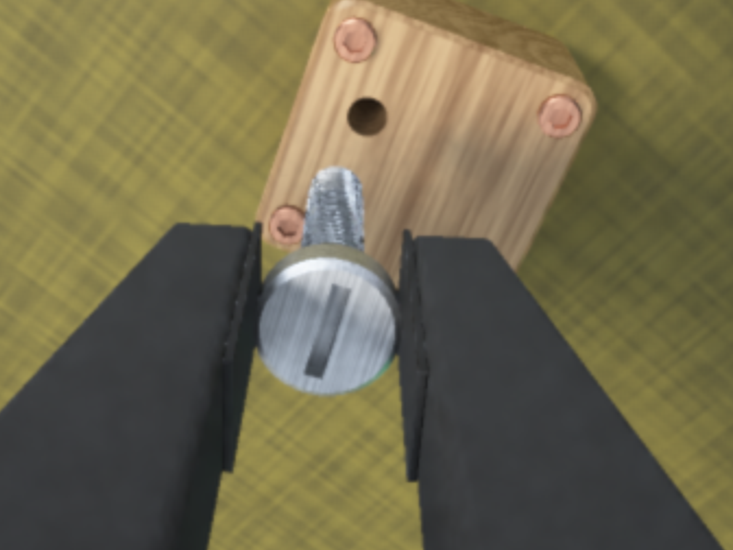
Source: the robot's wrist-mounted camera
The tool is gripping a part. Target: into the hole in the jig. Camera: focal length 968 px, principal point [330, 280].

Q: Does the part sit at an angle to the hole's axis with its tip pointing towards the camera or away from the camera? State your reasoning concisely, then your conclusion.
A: If it were straight, the part would be seen about 22° from end-on
It's seen about 16° from end-on
Its rear end leans 22 - 16 = 6° towards the camera, so its tip points away from the camera
So: Away
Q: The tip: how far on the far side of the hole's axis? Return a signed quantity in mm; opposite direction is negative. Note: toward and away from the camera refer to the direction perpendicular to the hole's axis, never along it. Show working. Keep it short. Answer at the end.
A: Tip at [336, 191], hole at [367, 117]
Gap along the axis ≈ 42.2 mm
Pushed straight in, it lands at [357, 88]
Its miss has a component of 26.2 px towards the camera
Scale that way ≈ 6.42 px/mm
Offset = 26.2 / 6.42 = 4.1 mm
So: -4.1
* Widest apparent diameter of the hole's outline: 41 px
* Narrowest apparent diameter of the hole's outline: 39 px
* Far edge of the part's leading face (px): [331, 215]
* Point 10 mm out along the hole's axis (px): [363, 137]
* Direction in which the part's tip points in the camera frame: [0.02, -0.36, 0.93]
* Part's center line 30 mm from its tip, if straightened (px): [308, 320]
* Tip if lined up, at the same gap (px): [349, 227]
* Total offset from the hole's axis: 4.6 mm
